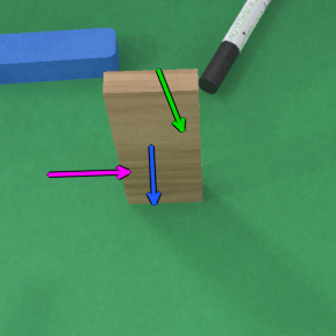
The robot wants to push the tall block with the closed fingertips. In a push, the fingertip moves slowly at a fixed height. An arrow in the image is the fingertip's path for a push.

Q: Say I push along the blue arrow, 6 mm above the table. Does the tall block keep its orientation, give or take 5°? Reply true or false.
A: false

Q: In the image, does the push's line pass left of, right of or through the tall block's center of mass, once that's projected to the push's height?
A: Left of it

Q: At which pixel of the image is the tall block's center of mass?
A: (158, 144)

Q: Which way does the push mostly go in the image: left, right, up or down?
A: down

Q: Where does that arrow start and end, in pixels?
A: From (151, 146) to (154, 203)
